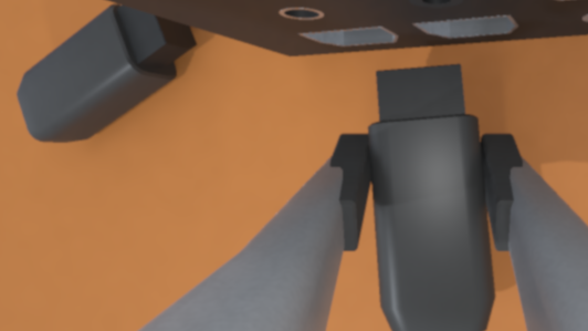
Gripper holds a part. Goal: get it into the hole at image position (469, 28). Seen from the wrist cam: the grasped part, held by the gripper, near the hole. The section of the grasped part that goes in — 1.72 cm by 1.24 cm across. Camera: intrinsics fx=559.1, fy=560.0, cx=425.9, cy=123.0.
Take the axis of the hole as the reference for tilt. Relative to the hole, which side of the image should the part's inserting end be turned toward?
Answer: Right

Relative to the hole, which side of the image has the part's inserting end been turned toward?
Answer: Left

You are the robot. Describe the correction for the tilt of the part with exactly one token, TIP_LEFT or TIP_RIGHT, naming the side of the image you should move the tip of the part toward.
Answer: TIP_RIGHT

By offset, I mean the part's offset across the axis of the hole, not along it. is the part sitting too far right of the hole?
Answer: no

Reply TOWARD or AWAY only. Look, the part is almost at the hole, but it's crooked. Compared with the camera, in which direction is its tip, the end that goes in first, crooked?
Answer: AWAY

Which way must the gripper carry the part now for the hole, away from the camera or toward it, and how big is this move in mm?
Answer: Toward the camera, 6.7 mm.

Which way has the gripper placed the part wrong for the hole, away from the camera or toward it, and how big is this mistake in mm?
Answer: Away from the camera, 6.7 mm.
